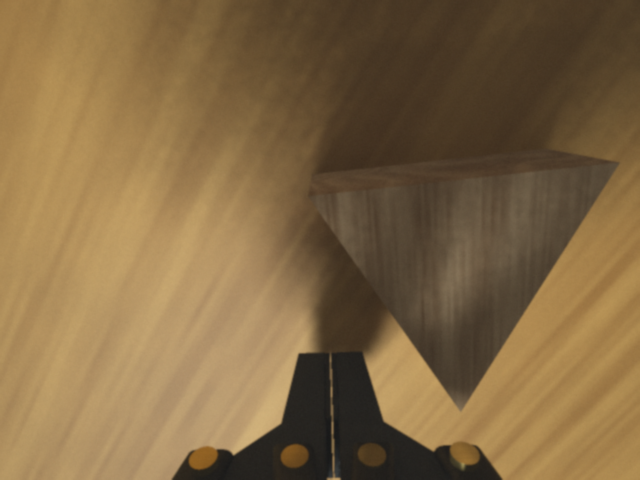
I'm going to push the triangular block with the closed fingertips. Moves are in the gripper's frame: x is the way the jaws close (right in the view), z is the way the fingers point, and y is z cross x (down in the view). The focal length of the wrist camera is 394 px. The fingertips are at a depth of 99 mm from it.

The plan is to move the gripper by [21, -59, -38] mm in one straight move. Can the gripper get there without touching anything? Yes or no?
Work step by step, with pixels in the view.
Path of the gripper's tip: [331, 378] to [516, 159]
Height above the table: 9 mm to 47 mm
After 21 mm, a finger hits the triangular block at [400, 323].
Answer: No

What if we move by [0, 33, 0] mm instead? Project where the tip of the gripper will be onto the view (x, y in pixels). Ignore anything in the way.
[333, 478]
